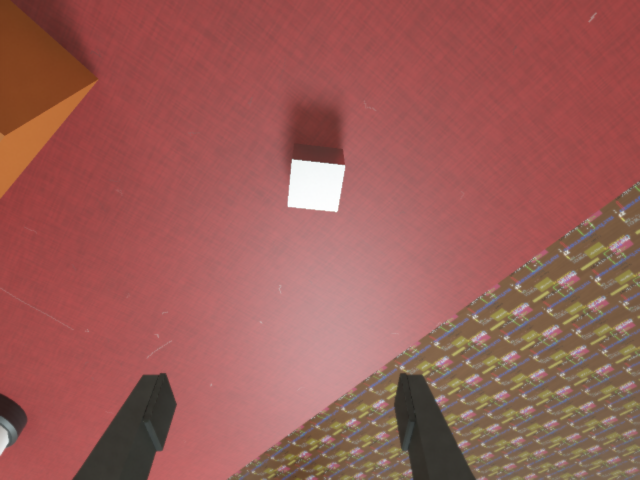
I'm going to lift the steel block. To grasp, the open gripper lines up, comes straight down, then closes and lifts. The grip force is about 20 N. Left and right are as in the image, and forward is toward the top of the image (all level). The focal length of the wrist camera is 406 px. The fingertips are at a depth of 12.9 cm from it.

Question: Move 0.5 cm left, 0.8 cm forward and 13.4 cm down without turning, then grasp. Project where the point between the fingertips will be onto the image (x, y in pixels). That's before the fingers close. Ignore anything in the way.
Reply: (291, 174)

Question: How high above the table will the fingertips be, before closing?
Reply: 1.9 cm

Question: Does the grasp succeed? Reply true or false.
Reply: true

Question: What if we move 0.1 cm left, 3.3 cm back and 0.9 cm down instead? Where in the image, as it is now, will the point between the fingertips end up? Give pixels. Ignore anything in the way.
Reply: (288, 417)

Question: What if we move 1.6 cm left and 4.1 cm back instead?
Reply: (246, 453)
